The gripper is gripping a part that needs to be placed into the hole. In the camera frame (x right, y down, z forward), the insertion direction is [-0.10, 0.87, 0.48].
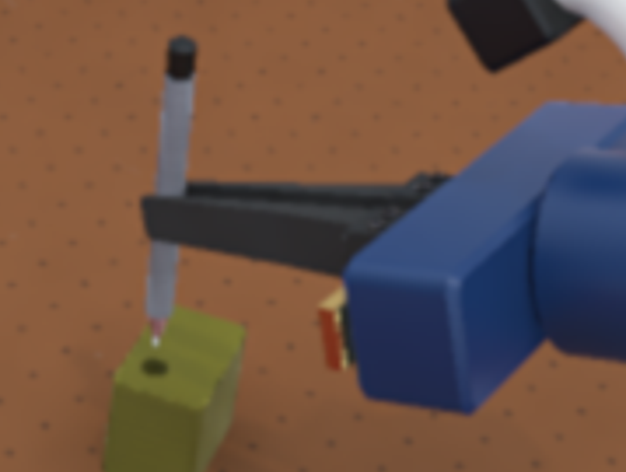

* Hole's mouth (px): [154, 367]
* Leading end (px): [155, 344]
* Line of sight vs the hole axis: 54°
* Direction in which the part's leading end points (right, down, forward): [-0.05, 0.84, 0.55]
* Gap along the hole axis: 8.1 mm
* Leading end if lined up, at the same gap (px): [157, 347]
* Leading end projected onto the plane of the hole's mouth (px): [152, 364]
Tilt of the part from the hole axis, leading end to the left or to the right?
Right
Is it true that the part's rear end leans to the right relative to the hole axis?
No
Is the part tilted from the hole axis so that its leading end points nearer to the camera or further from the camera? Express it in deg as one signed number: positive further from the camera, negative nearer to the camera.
5
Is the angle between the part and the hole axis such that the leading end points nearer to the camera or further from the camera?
Further
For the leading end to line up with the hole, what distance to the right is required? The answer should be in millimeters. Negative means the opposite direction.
0.6
